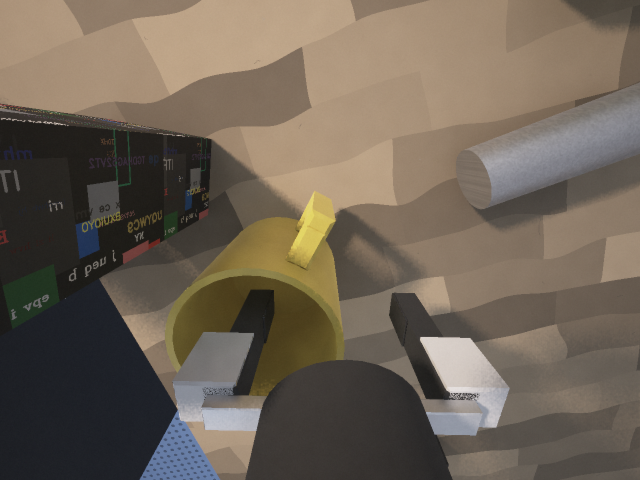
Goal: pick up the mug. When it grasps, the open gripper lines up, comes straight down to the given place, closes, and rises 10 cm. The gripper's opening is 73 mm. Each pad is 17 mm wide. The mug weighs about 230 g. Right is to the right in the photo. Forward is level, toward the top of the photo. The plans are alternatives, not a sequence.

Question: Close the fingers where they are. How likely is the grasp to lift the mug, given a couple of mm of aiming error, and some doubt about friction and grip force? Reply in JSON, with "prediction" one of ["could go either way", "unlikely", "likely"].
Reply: {"prediction": "likely"}

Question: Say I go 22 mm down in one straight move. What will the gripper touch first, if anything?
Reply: Nothing

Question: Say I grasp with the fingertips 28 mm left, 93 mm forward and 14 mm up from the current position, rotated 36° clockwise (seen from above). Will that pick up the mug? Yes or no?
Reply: No
